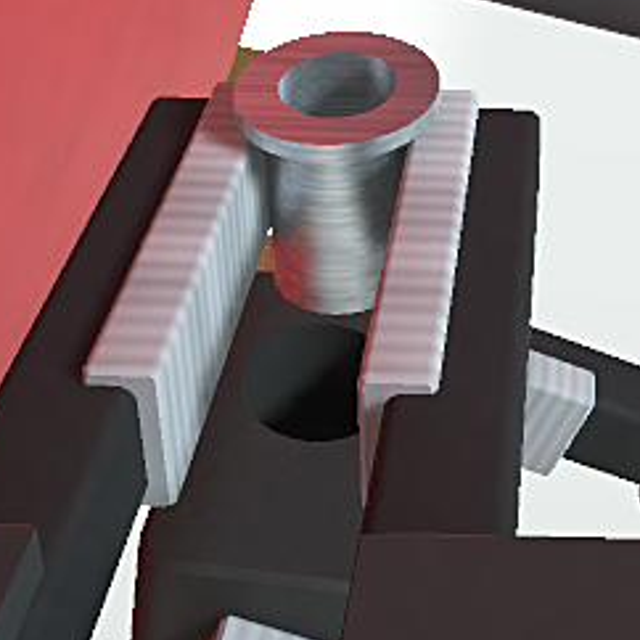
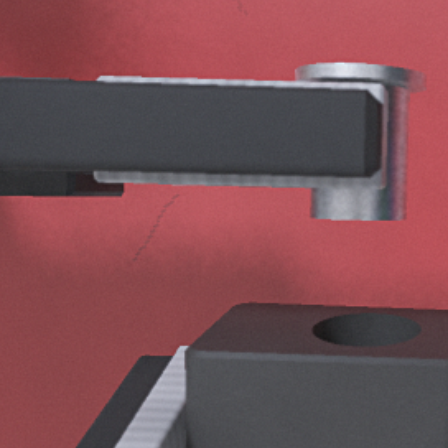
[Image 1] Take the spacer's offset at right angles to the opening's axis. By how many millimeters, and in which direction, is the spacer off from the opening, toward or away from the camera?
2 mm toward the camera

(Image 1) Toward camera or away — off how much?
2 mm toward the camera.

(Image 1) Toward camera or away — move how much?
2 mm away from the camera.

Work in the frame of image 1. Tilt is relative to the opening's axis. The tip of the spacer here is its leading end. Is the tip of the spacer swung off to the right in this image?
Yes.

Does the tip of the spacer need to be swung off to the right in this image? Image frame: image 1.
No.

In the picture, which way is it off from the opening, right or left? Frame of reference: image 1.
right

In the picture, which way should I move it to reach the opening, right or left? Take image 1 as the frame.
left

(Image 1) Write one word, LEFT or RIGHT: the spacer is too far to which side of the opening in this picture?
RIGHT
